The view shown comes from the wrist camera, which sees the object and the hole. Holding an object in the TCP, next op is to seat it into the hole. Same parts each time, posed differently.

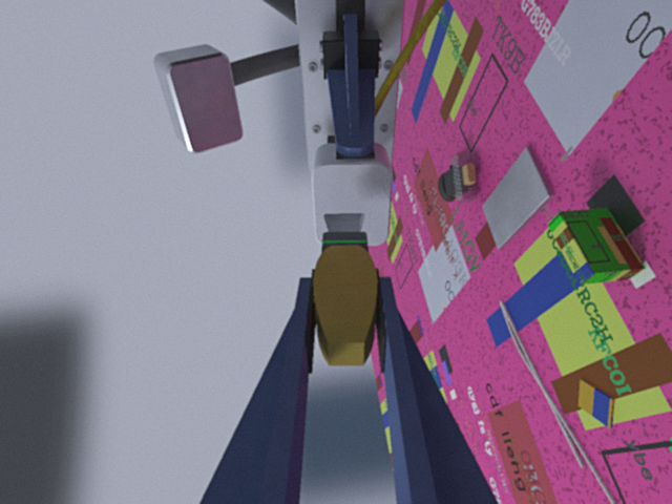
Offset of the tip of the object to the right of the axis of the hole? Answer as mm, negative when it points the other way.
0.0
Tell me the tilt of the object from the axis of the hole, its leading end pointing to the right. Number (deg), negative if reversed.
0
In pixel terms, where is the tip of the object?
(344, 240)
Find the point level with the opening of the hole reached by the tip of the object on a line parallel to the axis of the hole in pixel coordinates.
(344, 223)

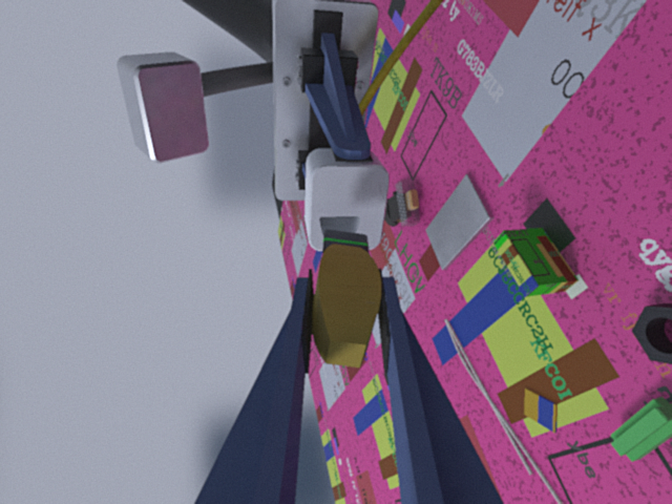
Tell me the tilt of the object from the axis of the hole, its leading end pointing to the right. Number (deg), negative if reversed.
10
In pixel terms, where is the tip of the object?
(344, 240)
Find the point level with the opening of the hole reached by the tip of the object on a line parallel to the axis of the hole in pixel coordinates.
(339, 226)

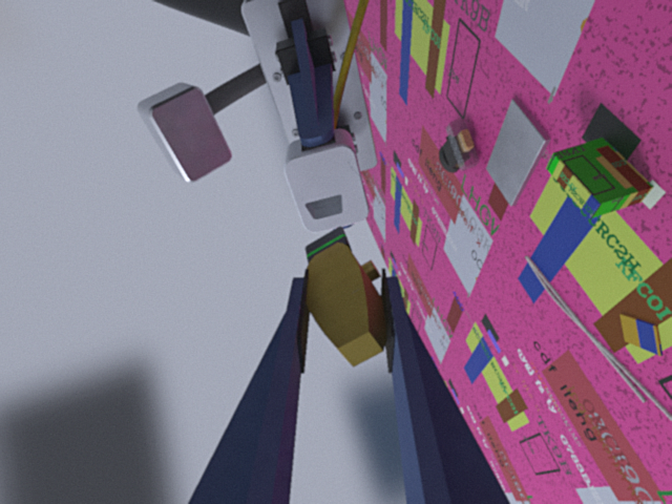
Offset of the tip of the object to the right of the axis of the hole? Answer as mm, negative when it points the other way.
0.0
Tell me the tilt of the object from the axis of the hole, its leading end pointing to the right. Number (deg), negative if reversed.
-7
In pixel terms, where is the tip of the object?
(328, 243)
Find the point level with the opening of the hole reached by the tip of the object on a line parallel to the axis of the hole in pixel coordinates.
(325, 208)

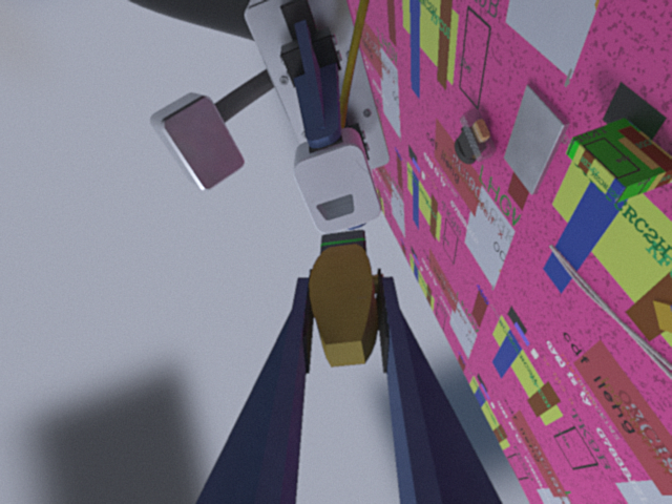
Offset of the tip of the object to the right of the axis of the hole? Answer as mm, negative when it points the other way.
1.6
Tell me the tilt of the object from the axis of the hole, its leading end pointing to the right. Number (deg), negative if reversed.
3
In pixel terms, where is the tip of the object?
(344, 240)
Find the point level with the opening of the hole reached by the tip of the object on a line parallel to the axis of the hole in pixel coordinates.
(341, 207)
